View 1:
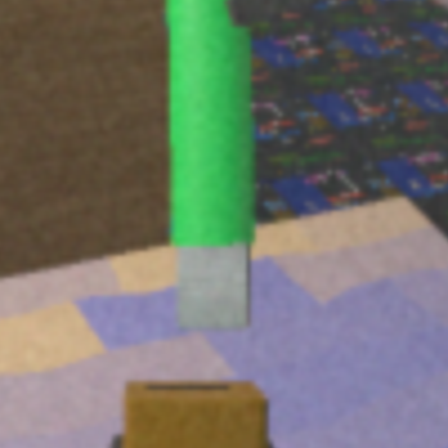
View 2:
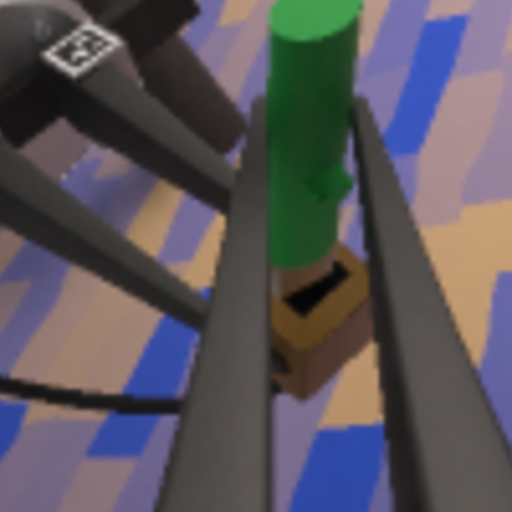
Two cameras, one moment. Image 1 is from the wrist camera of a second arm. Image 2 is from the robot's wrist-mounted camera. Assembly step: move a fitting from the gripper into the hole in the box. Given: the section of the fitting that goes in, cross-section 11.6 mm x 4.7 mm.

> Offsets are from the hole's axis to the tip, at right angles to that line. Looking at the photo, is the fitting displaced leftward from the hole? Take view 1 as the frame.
No
